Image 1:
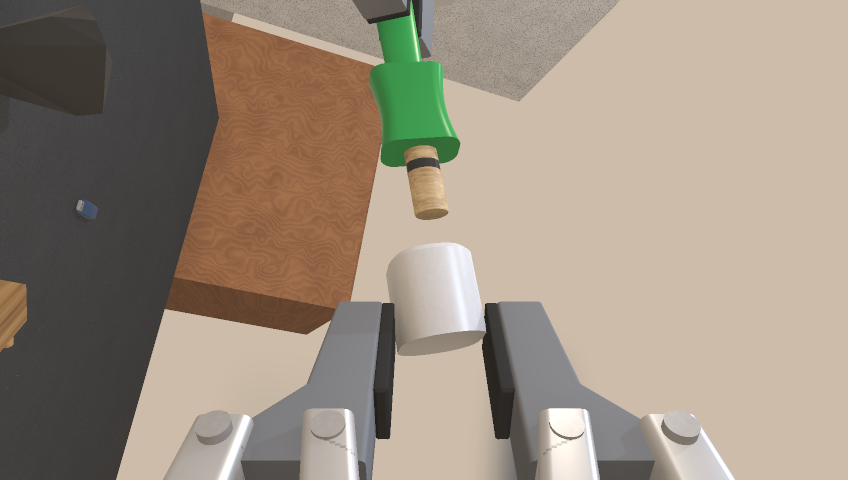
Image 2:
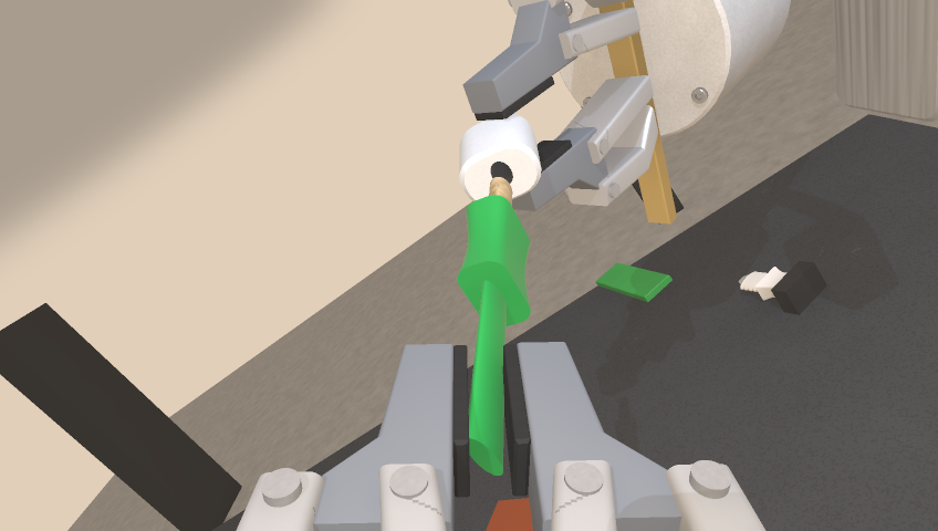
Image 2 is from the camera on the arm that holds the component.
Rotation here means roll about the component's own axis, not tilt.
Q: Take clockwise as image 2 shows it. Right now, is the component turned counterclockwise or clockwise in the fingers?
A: Counterclockwise
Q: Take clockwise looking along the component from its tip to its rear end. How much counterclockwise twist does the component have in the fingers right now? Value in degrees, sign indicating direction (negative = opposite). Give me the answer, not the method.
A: -26.4
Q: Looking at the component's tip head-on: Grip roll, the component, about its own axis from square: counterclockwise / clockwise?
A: Clockwise
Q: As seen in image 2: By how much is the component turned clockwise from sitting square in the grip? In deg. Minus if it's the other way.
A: -26.4
